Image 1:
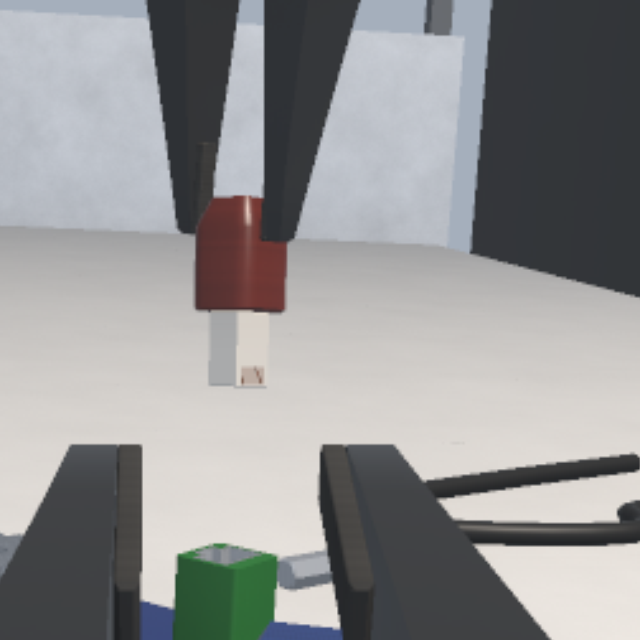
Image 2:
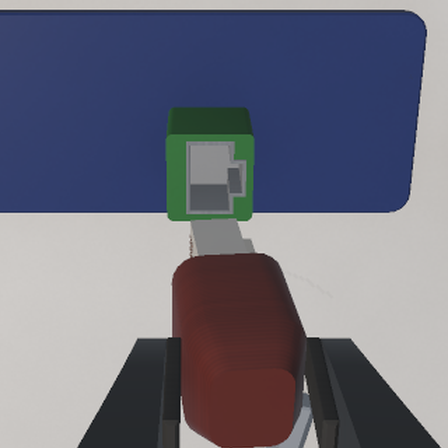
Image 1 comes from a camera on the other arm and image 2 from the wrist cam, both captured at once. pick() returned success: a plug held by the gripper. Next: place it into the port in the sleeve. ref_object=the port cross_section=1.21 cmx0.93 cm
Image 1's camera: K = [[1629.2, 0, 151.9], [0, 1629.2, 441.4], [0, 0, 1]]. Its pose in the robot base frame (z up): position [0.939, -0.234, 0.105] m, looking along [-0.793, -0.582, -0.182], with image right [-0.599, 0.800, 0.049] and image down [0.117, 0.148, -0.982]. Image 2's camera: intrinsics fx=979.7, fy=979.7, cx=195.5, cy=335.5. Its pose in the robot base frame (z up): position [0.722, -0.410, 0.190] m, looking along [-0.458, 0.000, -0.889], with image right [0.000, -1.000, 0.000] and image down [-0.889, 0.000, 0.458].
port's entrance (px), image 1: (227, 555)
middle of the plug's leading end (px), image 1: (238, 386)
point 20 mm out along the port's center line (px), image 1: (233, 460)
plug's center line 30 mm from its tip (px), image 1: (241, 236)
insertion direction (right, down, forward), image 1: [-0.05, 0.98, 0.18]
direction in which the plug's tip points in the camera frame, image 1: [-0.02, 1.00, 0.04]
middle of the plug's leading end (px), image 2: (212, 254)
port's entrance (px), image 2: (209, 178)
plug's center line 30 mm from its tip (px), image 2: (242, 372)
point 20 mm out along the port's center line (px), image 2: (211, 218)
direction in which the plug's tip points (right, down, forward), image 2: [-0.11, -0.54, 0.84]
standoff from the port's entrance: 35.1 mm
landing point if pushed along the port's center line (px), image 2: (209, 178)
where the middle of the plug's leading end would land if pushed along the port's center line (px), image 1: (228, 555)
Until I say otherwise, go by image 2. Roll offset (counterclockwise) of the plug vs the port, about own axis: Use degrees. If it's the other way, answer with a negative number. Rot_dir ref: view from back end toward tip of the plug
0
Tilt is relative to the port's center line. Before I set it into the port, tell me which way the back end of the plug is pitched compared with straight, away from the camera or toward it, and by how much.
Away from the camera by 6°
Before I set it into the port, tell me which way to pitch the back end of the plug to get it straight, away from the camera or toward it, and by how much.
Toward the camera by 6°
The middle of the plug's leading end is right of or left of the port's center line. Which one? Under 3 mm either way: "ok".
ok
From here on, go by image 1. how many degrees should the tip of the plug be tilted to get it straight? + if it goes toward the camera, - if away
-8°
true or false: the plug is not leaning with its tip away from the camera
true
